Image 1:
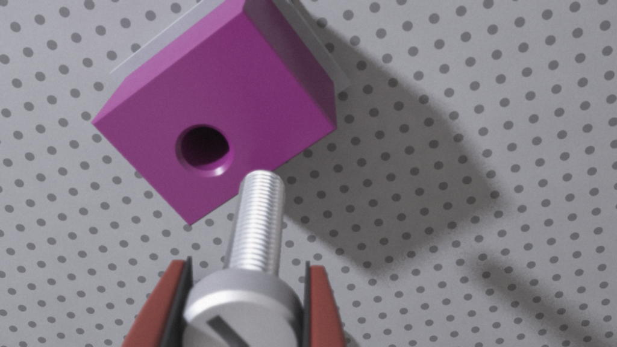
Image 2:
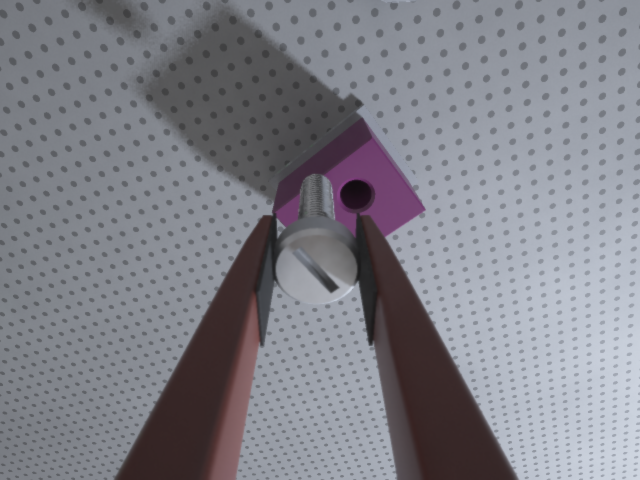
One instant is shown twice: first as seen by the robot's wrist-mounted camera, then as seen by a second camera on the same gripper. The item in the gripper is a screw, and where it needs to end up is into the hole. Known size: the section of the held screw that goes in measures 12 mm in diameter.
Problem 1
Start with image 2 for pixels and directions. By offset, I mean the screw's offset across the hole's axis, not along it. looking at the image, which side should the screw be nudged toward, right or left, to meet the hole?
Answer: right
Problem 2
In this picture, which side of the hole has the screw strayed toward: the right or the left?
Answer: It has strayed toward the left.
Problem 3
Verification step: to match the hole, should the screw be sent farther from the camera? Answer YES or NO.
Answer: YES
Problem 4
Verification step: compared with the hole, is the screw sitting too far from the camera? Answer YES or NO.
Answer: NO
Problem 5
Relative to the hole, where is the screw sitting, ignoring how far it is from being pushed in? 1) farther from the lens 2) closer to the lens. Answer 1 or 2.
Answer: 2
